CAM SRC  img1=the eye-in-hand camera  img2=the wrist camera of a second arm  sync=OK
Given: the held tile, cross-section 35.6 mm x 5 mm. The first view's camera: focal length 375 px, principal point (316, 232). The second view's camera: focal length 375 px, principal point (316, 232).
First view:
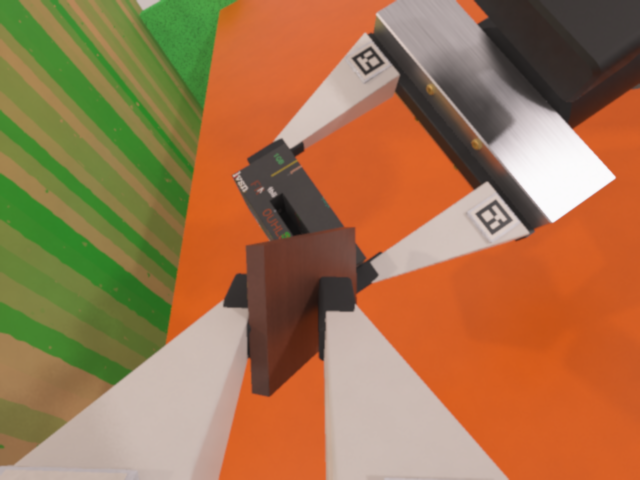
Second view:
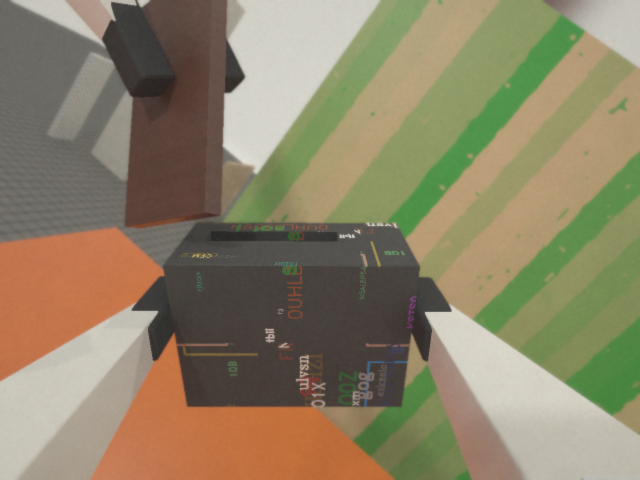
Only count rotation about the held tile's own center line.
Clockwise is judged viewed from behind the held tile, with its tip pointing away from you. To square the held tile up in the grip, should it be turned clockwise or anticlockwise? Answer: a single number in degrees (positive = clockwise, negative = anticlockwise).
4

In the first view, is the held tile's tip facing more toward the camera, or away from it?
Away
